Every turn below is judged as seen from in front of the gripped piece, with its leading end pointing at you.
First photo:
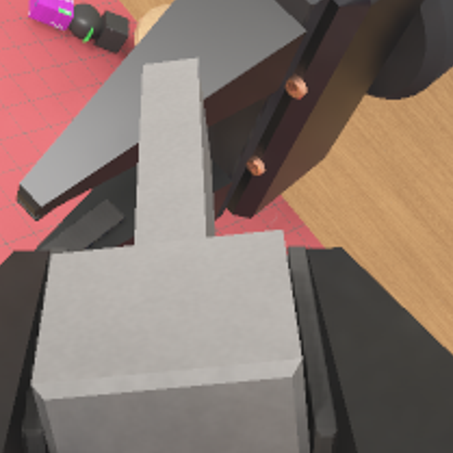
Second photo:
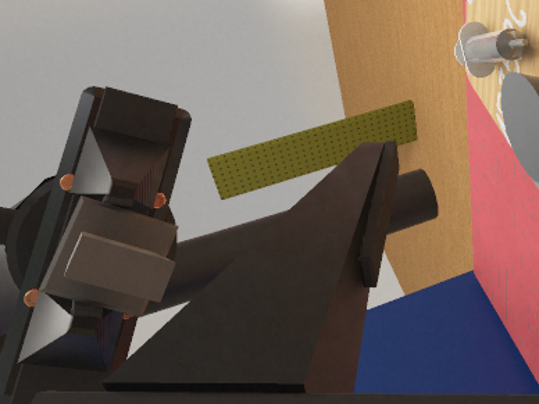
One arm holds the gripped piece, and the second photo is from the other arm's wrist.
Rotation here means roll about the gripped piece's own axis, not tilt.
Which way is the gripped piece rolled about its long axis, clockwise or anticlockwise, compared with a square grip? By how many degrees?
6.9° clockwise

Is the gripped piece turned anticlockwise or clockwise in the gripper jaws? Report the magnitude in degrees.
6.9° clockwise

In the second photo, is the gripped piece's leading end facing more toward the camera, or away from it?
Toward
